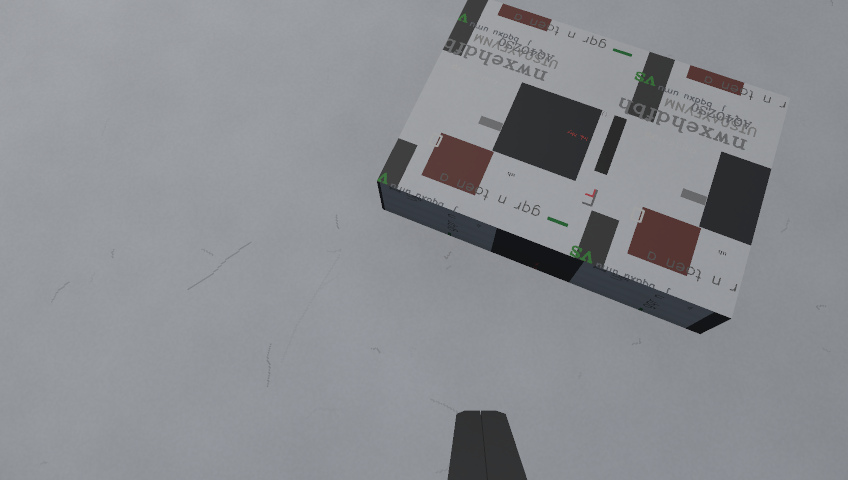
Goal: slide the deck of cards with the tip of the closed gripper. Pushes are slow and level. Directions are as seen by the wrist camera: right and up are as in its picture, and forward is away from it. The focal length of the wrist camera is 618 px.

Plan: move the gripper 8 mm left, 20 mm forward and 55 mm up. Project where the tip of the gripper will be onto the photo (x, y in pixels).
(441, 178)

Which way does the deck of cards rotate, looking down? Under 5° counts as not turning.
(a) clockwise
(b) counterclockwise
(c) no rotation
a

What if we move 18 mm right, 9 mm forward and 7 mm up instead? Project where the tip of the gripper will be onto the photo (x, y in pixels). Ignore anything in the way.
(551, 380)

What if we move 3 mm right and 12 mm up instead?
(493, 365)
